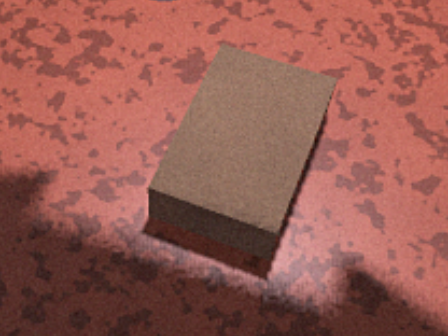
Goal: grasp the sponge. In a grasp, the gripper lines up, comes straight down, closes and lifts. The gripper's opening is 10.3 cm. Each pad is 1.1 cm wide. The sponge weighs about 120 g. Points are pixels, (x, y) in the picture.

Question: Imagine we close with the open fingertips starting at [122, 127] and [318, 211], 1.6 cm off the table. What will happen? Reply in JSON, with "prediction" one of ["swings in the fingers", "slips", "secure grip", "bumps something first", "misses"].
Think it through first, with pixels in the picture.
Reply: Way in: clear.
The fingers overlap it by 1.1 cm from their tips.
Width at the pads: 6.0 cm
Once gripped, the pads press on it head-on.
Weight: about 120 g
Center of mass: [244, 146], 1.8 cm horizontally from the middle of where it's gripped
The pads can hold that.
Answer: {"prediction": "secure grip"}
